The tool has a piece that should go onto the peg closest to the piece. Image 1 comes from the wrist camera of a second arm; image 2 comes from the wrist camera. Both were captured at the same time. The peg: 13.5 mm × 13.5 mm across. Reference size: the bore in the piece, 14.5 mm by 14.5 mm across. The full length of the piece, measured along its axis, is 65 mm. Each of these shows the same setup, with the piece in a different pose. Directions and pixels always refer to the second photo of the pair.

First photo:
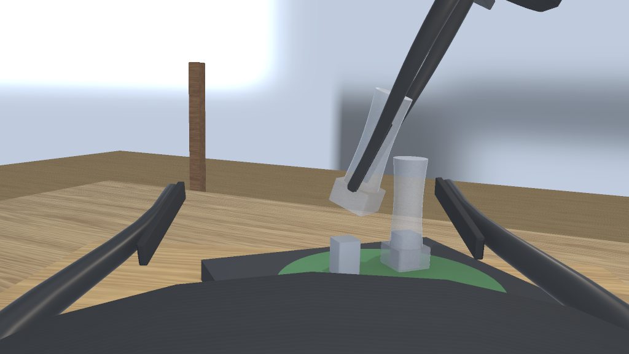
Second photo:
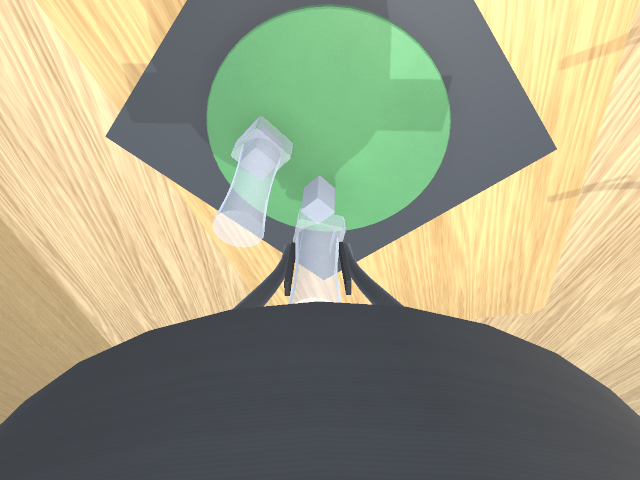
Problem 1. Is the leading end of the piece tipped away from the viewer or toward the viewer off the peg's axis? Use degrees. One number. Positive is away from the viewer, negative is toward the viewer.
18
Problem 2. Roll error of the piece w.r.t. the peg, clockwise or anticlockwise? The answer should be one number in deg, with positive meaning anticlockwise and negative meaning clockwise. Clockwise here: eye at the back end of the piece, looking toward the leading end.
33
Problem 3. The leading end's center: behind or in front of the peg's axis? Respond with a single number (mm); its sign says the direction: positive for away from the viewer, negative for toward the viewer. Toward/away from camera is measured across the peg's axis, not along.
-4.3
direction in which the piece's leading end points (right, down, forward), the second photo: [0.01, -0.47, 0.88]

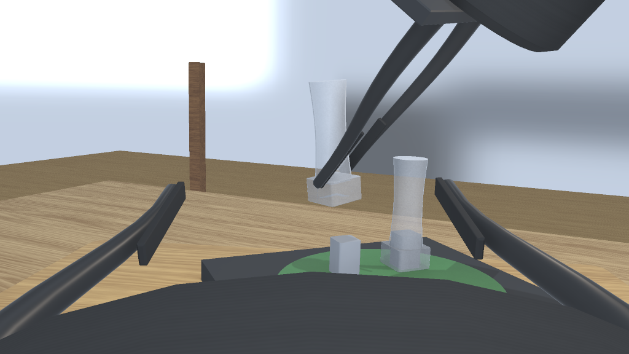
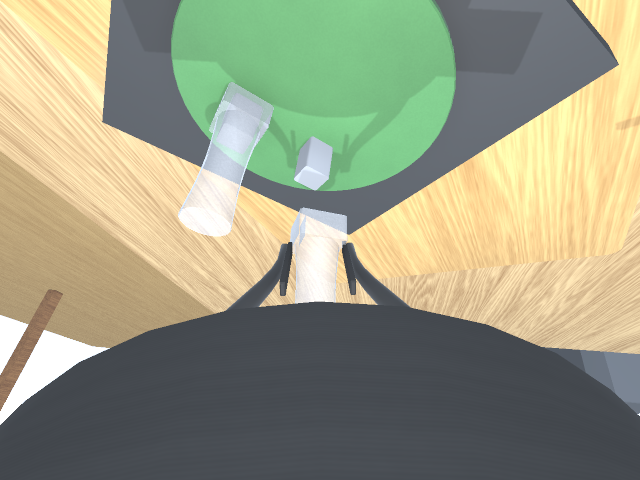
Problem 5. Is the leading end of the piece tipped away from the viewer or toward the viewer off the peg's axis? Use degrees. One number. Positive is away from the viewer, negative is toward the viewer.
-2
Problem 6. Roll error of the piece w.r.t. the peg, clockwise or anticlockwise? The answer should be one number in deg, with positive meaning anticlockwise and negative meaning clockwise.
15
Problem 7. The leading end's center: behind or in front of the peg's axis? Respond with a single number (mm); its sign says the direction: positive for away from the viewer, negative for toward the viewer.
3.3
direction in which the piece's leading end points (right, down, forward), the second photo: [0.03, -0.89, 0.46]

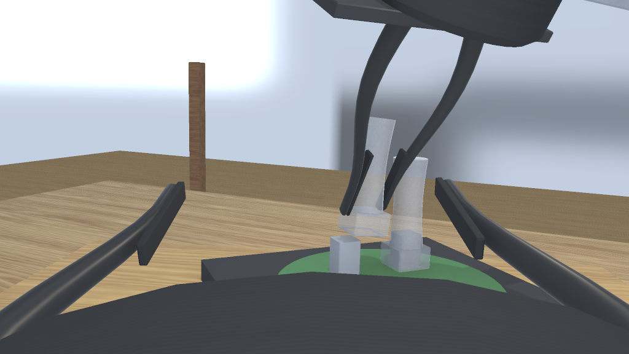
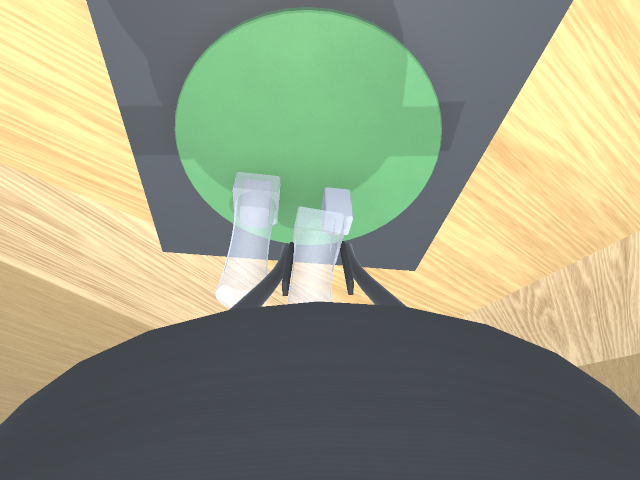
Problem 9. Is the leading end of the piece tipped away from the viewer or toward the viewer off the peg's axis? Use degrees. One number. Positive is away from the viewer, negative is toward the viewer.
1
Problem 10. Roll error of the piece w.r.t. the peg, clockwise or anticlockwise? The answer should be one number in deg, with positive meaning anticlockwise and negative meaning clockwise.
0
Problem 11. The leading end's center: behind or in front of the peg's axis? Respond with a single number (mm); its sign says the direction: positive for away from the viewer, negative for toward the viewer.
-3.5
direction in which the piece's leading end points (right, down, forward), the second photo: [0.09, -0.73, 0.68]

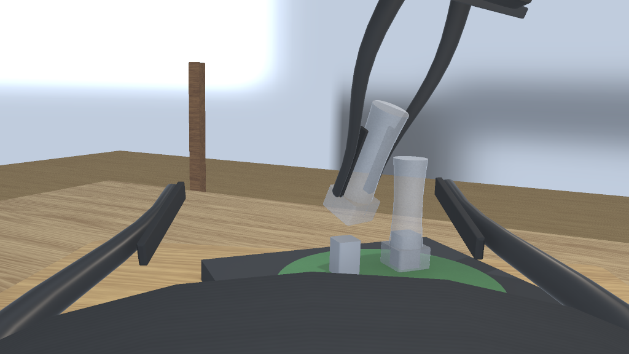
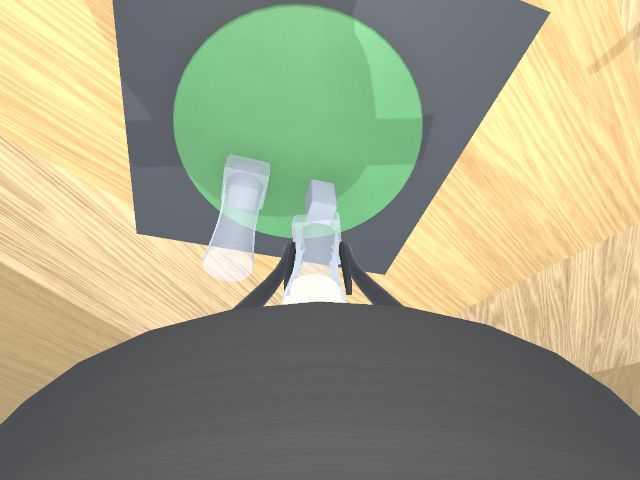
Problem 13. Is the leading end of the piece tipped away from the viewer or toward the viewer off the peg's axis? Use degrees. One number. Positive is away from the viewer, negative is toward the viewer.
24
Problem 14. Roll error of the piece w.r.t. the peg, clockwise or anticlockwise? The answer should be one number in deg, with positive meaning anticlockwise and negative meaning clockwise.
21
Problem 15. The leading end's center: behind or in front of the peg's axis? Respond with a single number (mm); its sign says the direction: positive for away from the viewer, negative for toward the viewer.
1.3
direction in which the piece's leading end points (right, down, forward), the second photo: [0.02, -0.35, 0.94]

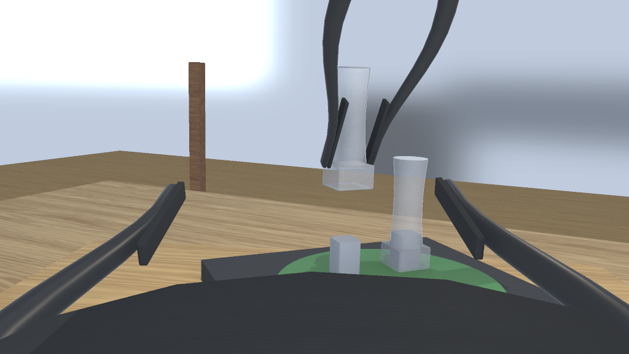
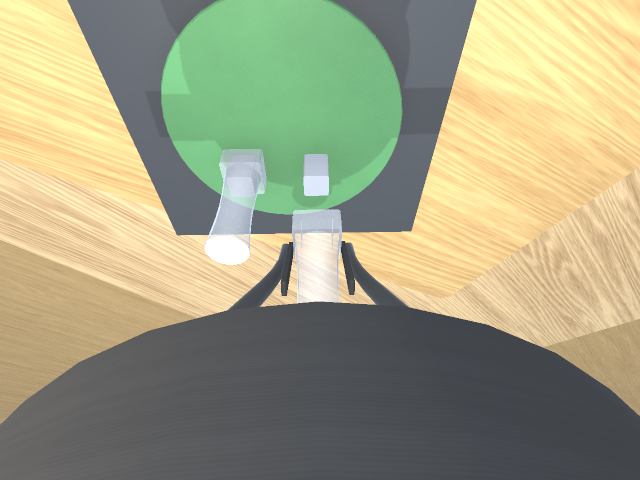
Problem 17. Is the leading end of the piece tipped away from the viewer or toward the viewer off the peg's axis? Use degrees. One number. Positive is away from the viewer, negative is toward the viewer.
0
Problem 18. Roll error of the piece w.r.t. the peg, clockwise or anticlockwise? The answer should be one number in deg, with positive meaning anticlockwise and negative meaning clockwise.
0
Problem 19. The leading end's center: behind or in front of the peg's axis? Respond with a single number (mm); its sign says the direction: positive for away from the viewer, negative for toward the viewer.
0.0
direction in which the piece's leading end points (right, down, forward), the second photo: [-0.02, -0.74, 0.67]
